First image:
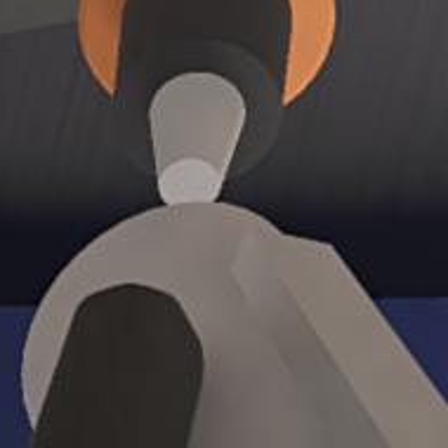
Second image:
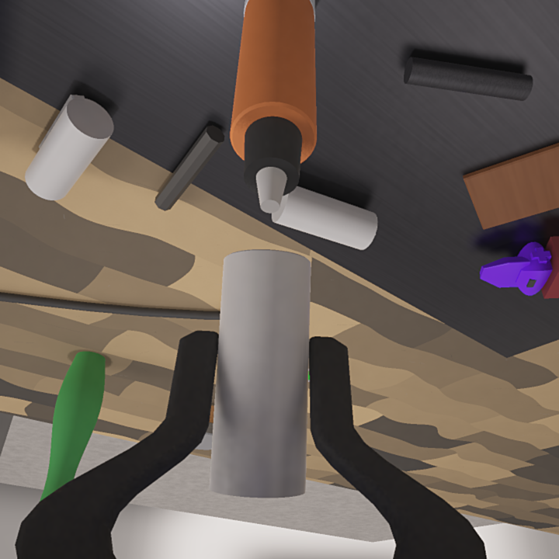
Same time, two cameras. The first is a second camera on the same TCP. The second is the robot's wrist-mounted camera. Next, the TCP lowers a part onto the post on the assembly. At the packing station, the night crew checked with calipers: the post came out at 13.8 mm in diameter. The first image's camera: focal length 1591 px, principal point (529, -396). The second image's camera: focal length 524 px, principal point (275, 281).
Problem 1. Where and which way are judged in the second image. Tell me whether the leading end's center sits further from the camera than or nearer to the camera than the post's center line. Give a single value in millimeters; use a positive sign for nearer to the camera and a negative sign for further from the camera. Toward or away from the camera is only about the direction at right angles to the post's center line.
0.2
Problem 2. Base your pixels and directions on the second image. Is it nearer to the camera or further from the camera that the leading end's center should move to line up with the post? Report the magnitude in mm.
further, 0.2 mm
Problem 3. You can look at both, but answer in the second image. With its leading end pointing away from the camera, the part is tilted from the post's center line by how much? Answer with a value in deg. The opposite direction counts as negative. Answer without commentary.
-21
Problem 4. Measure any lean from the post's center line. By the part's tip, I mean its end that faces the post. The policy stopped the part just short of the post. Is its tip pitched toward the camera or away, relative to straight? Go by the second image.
Its tip is pitched toward the camera.
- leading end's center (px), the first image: (170, 338)
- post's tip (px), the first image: (189, 185)
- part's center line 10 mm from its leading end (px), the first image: (217, 435)
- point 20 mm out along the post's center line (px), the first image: (165, 403)
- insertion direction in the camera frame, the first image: [-0.13, -0.27, 0.95]
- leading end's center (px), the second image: (267, 261)
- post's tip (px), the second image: (270, 206)
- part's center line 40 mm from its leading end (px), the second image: (258, 474)
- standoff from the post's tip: 14.8 mm
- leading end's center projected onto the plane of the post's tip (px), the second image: (270, 206)
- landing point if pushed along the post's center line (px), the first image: (187, 185)
